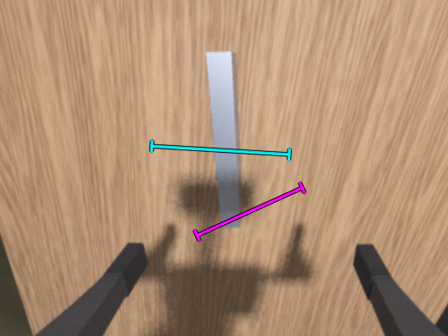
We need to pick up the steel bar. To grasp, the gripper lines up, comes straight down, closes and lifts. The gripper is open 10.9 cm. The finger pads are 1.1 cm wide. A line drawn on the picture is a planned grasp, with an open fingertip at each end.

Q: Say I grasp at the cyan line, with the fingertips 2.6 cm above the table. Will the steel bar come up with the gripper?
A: Yes
